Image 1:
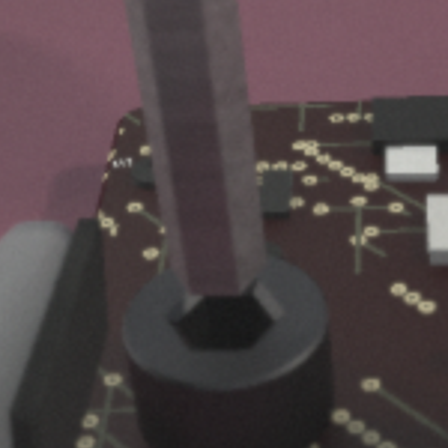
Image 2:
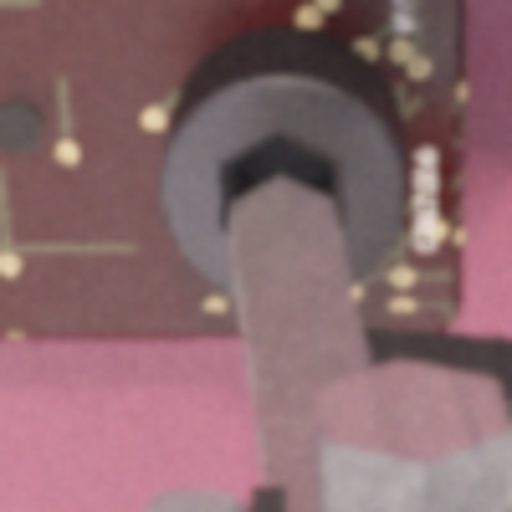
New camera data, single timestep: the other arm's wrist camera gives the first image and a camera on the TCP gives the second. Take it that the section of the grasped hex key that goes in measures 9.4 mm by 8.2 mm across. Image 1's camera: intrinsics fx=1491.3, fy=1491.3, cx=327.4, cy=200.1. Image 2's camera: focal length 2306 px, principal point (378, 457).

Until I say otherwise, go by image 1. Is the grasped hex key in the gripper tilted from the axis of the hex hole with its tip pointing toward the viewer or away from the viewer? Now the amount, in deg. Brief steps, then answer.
Tip at (218, 268)
20 mm back along its center line: (196, 110)
If it were straight, that would be at (197, 95)
The difference has a component of 13.6 px toward the viewer
At about 6.1 px/mm, that's 13.6 / 6.1 = 2.2 mm
Its rear end leans asin(2.2 / 20) = 6° that way, so its tip points away from the viewer
Answer: away, 6°
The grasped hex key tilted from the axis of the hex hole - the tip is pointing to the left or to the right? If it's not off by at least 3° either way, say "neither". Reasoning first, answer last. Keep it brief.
Tip at (218, 268)
20 mm back along its center line: (196, 110)
If it were straight, that would be at (197, 95)
The difference has a component of 2.8 px to the left
At about 11.34 px/mm, that's 2.8 / 11.34 = 0.2 mm
Its rear end leans asin(0.2 / 20) = 1° that way, so its tip points to the right
Answer: neither
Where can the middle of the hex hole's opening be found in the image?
(224, 314)
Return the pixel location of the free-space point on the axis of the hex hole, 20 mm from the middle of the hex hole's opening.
(204, 149)
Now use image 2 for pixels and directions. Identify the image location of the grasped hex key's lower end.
(281, 227)
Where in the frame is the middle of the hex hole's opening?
(283, 196)
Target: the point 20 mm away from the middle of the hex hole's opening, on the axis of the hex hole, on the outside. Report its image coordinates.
(273, 306)
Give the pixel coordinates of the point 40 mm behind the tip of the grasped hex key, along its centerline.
(327, 480)
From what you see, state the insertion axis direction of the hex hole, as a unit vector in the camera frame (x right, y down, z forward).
[0.00, -0.51, 0.86]
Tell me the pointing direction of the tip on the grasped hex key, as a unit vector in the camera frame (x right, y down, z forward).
[-0.11, -0.50, 0.86]
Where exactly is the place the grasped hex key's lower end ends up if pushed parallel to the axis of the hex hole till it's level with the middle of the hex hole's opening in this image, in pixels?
(283, 196)
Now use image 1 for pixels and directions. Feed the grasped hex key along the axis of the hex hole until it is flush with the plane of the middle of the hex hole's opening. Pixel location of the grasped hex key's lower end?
(224, 314)
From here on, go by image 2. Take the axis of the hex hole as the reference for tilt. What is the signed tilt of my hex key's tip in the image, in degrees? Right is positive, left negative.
-6°
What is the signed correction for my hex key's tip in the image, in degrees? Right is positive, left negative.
6°
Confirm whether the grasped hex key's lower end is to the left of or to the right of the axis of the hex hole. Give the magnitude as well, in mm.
right, 0.1 mm
